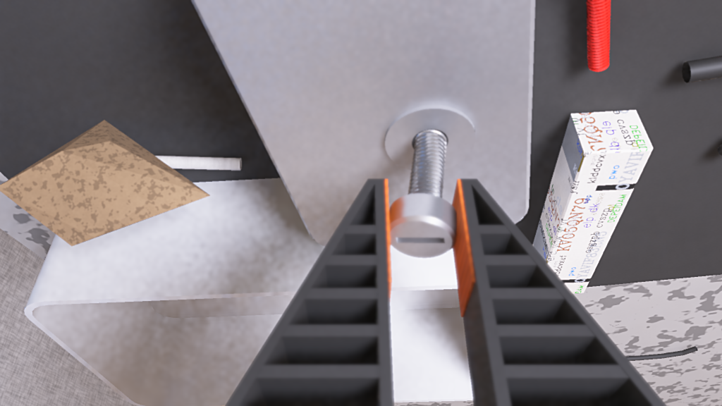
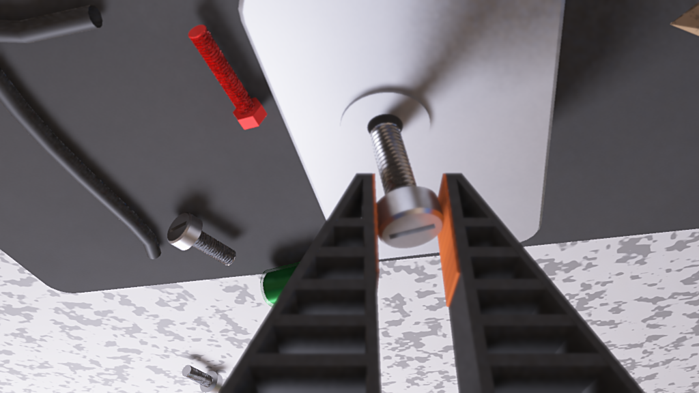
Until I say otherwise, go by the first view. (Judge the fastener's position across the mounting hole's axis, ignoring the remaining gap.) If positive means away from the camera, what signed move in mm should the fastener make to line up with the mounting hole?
+1.3 mm
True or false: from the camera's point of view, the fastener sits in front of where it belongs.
True
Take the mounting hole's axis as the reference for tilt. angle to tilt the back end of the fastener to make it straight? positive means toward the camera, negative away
-2°
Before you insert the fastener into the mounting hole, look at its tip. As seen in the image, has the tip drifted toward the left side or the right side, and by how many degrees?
The right side, 9 degrees
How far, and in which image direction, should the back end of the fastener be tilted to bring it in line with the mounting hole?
9° to the right
